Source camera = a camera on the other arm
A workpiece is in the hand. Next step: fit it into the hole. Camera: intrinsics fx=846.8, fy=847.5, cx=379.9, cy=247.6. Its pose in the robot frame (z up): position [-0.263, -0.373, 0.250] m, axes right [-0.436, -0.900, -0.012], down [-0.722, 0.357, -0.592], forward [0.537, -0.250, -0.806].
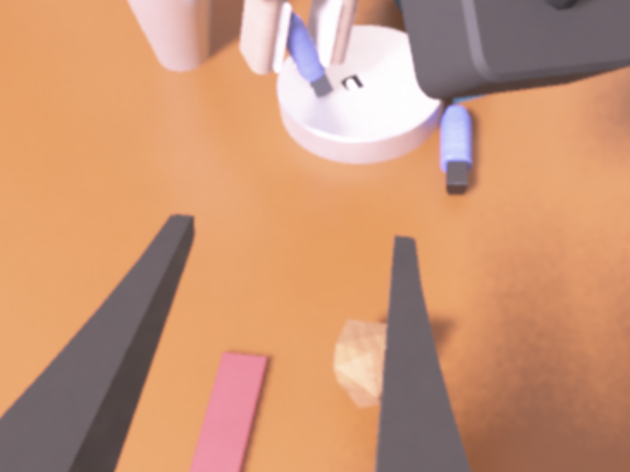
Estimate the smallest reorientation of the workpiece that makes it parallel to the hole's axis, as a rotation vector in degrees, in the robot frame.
[16, 0, 0]
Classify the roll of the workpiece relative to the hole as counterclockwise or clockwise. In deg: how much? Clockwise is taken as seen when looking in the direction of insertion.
Unclear from this view: somewhere between 7 degrees clockwise and 23 degrees counterclockwise. A closer look or another angle would help.
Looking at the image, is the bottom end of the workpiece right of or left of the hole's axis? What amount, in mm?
left, 12 mm
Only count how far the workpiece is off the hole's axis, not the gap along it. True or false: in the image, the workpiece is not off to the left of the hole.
False
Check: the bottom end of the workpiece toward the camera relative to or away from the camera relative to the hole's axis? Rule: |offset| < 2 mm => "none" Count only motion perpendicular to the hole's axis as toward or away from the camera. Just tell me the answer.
toward
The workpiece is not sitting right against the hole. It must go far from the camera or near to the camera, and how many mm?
Far from the camera, by 5 mm.
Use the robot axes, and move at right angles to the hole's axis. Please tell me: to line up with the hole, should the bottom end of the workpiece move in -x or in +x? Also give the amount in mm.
0 mm
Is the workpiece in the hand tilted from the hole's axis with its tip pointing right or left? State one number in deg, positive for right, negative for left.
15
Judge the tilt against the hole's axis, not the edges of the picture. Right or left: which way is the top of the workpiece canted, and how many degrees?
Left, 15 degrees
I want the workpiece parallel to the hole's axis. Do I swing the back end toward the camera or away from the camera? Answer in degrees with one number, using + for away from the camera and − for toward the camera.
6
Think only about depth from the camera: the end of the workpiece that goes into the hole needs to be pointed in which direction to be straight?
Toward the camera
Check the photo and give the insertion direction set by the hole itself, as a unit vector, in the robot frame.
[0.00, 0.00, -1.00]
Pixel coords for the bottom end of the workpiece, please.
(322, 89)
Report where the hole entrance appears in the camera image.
(352, 83)
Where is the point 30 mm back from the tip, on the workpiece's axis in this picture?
(295, 38)
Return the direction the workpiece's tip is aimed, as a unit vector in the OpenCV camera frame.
[0.27, 0.47, 0.84]
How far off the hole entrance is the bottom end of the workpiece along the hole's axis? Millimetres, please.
2 mm
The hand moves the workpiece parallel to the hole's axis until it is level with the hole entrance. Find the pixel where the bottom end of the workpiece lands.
(322, 94)
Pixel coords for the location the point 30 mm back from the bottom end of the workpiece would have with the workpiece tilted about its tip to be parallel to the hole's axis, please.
(317, 29)
